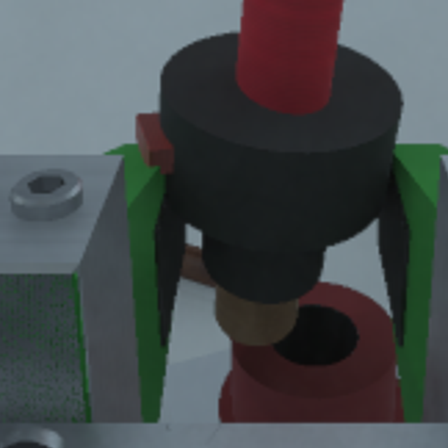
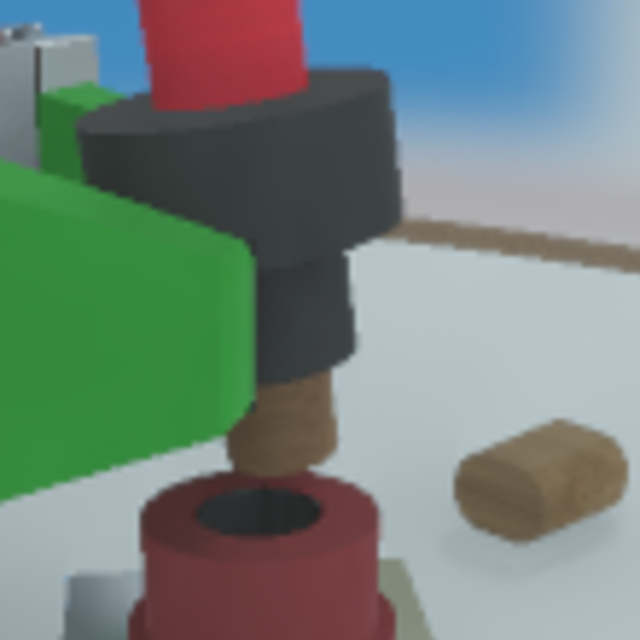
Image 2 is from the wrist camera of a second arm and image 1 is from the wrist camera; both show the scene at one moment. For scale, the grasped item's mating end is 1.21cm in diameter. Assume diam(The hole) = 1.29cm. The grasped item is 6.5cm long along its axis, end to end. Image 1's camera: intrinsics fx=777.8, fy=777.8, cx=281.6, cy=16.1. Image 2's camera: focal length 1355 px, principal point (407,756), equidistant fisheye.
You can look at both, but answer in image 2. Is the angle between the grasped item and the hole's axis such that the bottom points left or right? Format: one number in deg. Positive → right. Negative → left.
8
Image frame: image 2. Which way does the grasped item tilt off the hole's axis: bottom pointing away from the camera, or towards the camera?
Away
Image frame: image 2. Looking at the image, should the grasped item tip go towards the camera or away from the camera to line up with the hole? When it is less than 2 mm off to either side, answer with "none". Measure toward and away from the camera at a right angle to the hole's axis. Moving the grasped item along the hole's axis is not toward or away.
Towards
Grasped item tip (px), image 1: (255,314)
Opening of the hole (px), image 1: (313,333)
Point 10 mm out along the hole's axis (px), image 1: (314,276)
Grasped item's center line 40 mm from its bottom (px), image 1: (283,76)
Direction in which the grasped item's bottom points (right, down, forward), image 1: [-0.10, 0.91, 0.41]
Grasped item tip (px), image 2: (283,452)
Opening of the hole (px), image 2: (259,511)
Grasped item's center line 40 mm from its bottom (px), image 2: (230,86)
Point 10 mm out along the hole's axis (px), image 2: (258,420)
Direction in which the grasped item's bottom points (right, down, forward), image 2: [0.09, 0.78, 0.61]
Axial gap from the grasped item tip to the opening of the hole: 3 mm
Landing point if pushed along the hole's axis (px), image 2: (283,481)
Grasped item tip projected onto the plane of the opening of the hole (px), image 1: (255,333)
